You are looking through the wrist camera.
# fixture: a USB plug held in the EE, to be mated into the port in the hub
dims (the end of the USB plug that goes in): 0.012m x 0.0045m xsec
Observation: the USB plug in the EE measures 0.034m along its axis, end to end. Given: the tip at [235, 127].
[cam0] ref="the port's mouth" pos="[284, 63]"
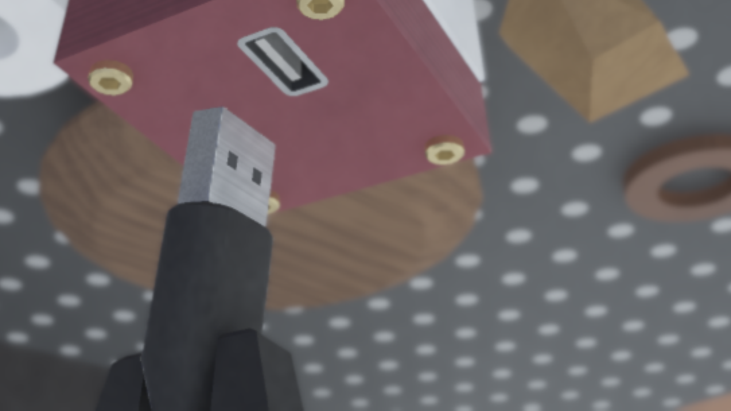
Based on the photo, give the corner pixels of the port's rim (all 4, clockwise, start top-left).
[243, 42], [275, 30], [322, 82], [291, 92]
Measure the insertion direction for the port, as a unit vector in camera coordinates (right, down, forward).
[0.00, -0.77, 0.64]
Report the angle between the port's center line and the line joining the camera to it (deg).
52°
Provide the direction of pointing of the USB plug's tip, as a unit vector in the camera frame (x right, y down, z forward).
[0.09, -0.86, 0.50]
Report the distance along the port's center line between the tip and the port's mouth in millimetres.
10.8 mm
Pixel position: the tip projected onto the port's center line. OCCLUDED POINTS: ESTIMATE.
[281, 131]
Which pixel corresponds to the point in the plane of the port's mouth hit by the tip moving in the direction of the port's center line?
[240, 58]
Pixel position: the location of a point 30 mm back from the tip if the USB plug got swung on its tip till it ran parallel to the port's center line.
[217, 373]
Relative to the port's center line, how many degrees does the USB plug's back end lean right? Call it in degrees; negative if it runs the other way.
-4
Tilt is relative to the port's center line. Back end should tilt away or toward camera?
toward
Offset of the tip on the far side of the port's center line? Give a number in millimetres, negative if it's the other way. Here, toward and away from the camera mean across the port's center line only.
-0.4
